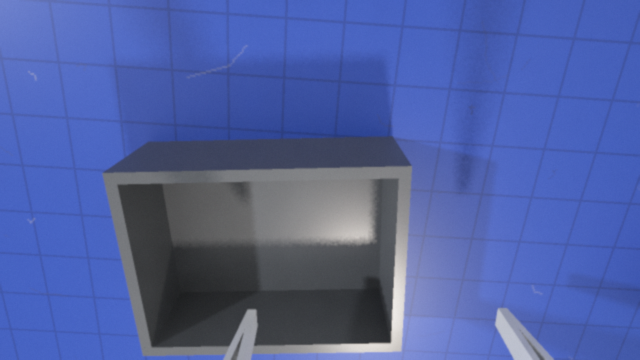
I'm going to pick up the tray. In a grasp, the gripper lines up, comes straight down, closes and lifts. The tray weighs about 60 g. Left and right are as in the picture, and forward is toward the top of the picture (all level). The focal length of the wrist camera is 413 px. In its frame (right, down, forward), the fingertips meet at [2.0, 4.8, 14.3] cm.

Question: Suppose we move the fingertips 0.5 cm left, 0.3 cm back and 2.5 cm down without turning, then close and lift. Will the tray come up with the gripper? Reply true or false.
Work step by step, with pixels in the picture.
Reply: Open fingertips: [254, 282] and [458, 280]
Their height above the table: 1.8 cm
Way in: clear.
The fingers overlap it by 1.9 cm from their tips.
Width at the pads: 0.3 cm
Once gripped, the pads press on it head-on.
Weight: about 60 g
Center of mass: [272, 237], 5.1 cm horizontally from the middle of where it's gripped
The pads can hold that.
Answer: true
